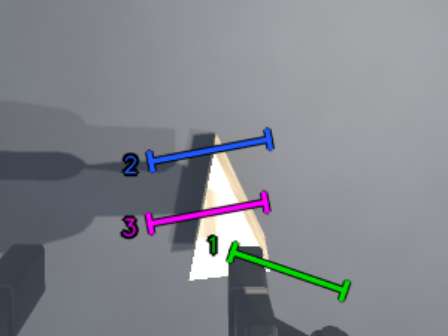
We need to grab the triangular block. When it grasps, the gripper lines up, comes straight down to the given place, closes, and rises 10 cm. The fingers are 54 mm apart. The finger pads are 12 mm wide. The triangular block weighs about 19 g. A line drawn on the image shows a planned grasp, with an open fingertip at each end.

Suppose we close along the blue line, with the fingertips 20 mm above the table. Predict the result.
It's held firmly, and lifts cleanly.
